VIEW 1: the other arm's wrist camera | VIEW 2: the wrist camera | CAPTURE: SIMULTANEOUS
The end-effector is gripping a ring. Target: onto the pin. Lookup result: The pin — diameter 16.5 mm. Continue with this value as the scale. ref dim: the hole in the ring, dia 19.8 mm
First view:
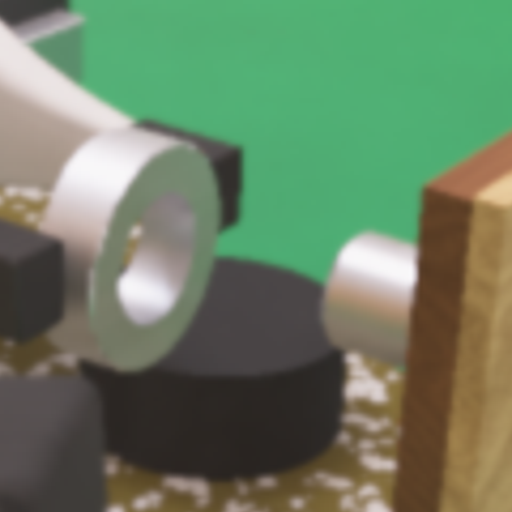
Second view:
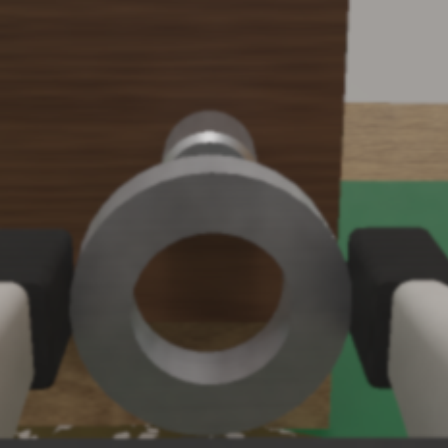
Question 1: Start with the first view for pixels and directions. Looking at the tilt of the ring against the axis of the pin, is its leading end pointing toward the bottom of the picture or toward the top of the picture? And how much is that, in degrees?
Up, 1°

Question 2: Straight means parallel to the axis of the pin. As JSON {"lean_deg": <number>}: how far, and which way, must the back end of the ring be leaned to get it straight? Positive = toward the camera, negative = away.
{"lean_deg": -3}

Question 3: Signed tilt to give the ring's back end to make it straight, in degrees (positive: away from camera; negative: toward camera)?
+3°

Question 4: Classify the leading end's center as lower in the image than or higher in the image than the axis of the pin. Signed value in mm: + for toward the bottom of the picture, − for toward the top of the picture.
+4

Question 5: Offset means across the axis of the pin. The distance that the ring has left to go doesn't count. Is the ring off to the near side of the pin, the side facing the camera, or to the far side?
far
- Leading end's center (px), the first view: (159, 258)
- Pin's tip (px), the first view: (348, 288)
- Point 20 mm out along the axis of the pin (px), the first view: (227, 248)
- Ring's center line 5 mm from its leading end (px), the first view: (129, 249)
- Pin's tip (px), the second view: (209, 184)
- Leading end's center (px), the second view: (208, 283)
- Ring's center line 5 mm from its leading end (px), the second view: (210, 297)
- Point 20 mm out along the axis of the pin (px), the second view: (209, 220)
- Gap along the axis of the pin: 32 mm
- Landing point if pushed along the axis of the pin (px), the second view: (208, 214)
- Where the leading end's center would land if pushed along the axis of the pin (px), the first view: (347, 320)

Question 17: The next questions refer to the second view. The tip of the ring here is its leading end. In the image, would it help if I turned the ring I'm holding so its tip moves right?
Yes

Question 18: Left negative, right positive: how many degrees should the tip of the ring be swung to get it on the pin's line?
3°
